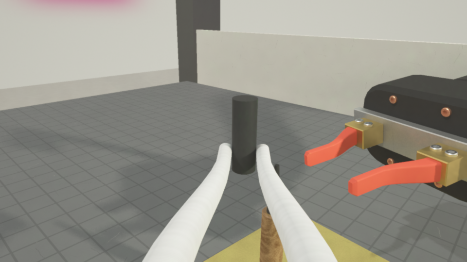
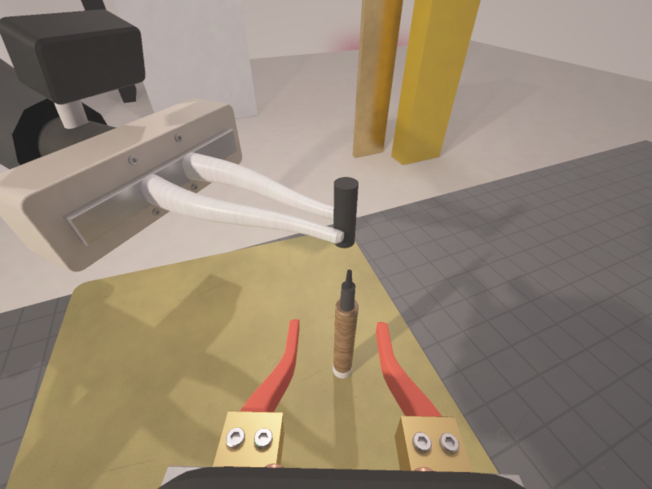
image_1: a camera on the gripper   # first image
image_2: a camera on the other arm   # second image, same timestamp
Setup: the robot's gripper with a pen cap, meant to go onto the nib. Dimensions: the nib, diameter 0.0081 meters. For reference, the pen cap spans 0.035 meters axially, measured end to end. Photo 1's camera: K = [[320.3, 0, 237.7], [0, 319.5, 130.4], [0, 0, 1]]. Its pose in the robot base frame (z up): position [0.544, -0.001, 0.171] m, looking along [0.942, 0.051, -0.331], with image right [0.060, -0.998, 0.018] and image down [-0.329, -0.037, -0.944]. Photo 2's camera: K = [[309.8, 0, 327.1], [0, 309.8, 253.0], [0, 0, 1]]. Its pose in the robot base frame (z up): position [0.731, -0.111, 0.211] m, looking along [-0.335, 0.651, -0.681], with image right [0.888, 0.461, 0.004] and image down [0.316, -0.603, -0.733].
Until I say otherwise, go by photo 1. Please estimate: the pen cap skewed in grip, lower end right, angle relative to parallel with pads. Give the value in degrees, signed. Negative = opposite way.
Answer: 0
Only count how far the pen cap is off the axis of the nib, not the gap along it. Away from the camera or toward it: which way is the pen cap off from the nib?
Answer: toward
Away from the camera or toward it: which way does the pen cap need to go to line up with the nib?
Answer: away
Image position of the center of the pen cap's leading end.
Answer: (243, 169)
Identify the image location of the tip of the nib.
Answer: (276, 165)
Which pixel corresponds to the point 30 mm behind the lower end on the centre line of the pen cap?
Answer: (244, 108)
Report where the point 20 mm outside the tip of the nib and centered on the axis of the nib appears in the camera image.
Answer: (279, 127)
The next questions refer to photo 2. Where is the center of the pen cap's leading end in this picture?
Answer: (344, 241)
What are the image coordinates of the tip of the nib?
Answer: (349, 271)
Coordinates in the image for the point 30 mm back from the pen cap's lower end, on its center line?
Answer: (345, 192)
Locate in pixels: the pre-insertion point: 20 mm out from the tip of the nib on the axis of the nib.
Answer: (351, 240)
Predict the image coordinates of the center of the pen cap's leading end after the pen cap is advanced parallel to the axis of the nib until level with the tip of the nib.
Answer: (343, 244)
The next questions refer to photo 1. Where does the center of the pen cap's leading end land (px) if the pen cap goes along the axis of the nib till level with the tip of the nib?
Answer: (243, 173)
